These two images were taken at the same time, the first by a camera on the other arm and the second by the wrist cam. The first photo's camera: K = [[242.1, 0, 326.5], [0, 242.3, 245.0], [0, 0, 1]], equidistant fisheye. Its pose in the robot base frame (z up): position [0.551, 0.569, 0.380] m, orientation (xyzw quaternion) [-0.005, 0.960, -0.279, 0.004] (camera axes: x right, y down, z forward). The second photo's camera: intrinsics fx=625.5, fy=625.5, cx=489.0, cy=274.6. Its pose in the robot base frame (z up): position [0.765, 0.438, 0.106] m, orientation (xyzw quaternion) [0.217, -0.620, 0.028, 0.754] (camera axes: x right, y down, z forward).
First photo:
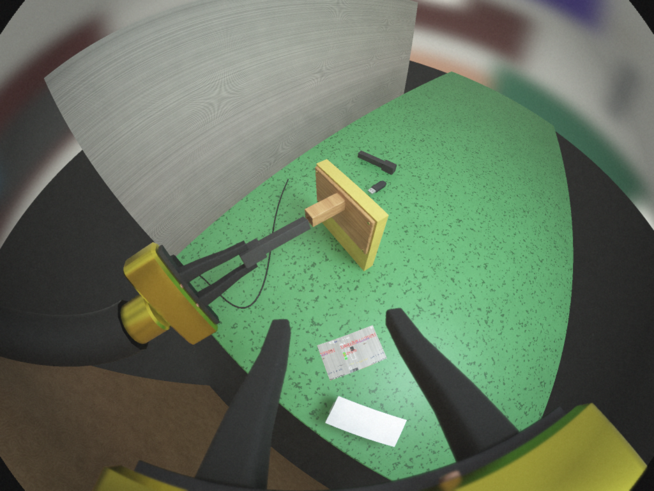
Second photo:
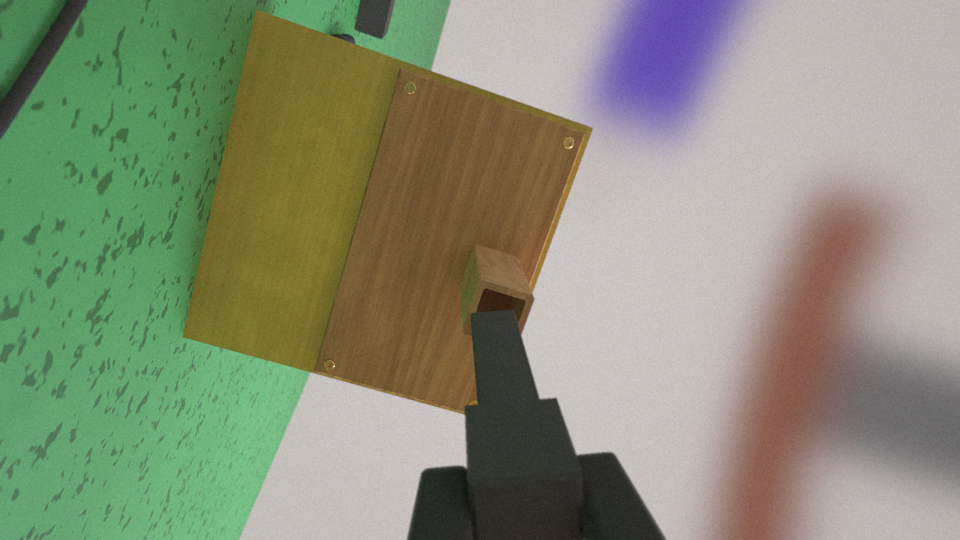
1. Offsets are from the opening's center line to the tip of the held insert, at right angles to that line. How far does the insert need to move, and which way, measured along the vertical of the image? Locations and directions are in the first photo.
3.7 mm toward the top
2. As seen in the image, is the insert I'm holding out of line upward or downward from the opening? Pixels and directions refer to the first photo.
downward
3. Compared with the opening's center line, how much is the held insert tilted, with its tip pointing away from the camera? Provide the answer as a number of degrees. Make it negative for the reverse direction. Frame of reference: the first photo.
0
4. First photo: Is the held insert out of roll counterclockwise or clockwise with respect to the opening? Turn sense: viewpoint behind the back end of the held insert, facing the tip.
counterclockwise
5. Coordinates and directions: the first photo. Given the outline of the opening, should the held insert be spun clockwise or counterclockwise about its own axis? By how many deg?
22 deg clockwise
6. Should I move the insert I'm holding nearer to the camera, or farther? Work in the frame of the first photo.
I should move it farther.
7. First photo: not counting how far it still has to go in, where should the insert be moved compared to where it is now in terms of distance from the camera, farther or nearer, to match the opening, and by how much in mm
farther, 2.0 mm
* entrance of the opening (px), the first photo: (308, 218)
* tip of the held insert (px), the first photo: (306, 222)
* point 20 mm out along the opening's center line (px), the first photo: (295, 225)
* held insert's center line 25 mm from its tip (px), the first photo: (289, 231)
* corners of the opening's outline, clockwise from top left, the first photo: (305, 211), (311, 218), (312, 225), (306, 218)
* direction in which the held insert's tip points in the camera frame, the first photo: [0.82, -0.48, 0.30]
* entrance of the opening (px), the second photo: (498, 314)
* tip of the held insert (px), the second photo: (493, 332)
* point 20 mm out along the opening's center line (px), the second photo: (503, 337)
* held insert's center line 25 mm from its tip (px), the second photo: (499, 364)
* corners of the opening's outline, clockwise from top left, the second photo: (484, 287), (526, 300), (511, 340), (469, 328)
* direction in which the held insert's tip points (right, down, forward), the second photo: [-0.06, -0.27, 0.96]
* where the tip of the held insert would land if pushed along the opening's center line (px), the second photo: (492, 325)
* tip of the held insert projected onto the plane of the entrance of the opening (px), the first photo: (310, 220)
